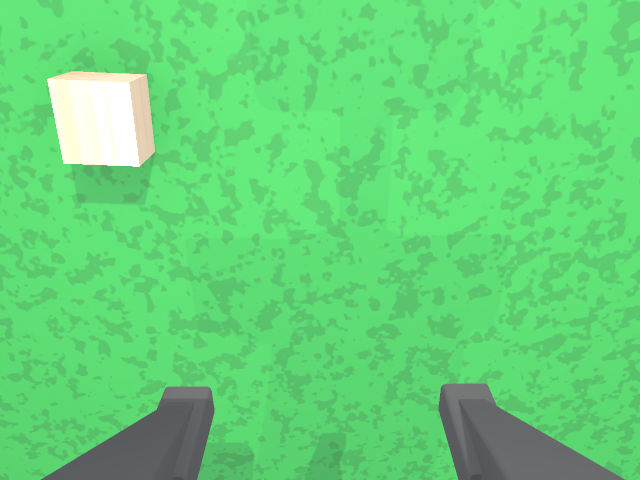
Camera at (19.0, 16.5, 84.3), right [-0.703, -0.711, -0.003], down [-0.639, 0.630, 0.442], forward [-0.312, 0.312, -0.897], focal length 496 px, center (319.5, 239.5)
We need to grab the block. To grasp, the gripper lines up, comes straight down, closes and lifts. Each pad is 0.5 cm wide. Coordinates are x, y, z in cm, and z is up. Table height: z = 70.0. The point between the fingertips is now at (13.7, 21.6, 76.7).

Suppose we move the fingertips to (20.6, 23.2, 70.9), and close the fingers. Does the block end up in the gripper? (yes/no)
yes

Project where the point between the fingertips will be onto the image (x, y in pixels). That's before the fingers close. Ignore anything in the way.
(109, 142)

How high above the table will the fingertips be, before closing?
0.9 cm

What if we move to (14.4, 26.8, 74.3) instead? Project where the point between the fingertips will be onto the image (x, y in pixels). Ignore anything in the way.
(173, 421)
